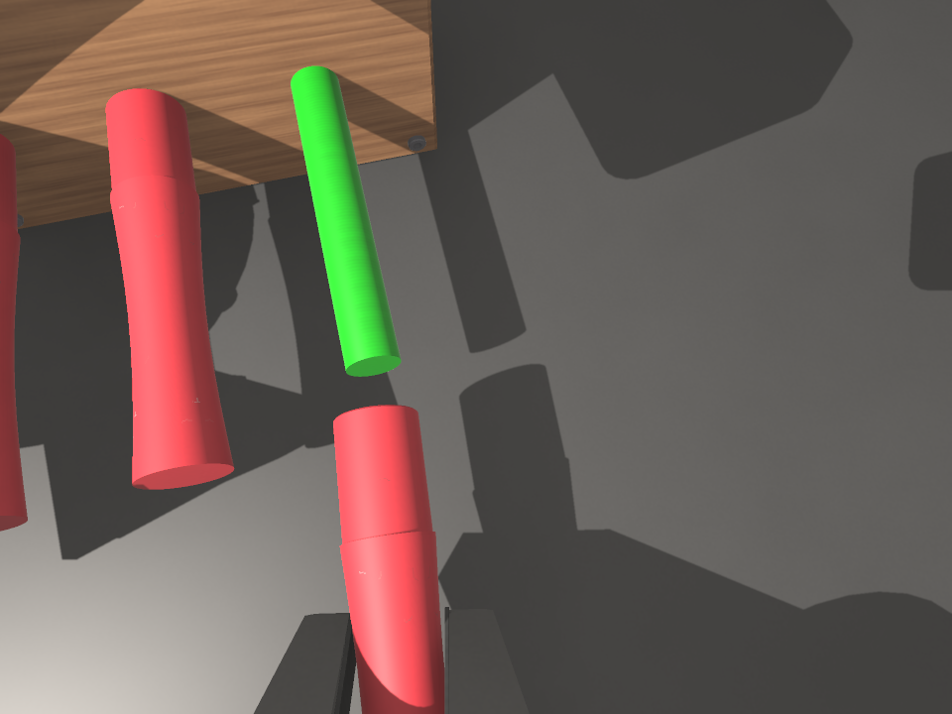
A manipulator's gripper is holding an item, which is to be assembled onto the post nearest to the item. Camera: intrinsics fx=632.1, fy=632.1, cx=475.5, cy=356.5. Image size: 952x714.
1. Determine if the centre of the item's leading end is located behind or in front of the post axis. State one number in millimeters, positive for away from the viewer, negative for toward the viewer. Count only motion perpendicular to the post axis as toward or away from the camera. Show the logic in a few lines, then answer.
Leading end at (376, 417), post at (373, 366)
Gap along the axis ≈ 9.3 mm
Pushed straight on, it lands at (366, 368)
Its miss has a component of 0.3 px away from the viewer
Scale that way ≈ 1.8 px/mm
Offset = 0.3 / 1.8 = 0.2 mm
Answer: +0.2

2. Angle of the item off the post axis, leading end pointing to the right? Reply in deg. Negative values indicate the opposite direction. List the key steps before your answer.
Leading end at (376, 417)
30 mm back along its center line: (394, 596)
If it were straight, that would be at (411, 592)
The difference has a component of 18.2 px to the left
At about 6.3 px/mm, that's 18.2 / 6.3 = 2.9 mm
Its back end leans asin(2.9 / 30) = 6° that way, so its leading end points to the right
Answer: +6
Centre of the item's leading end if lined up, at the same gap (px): (384, 415)
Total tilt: 6°
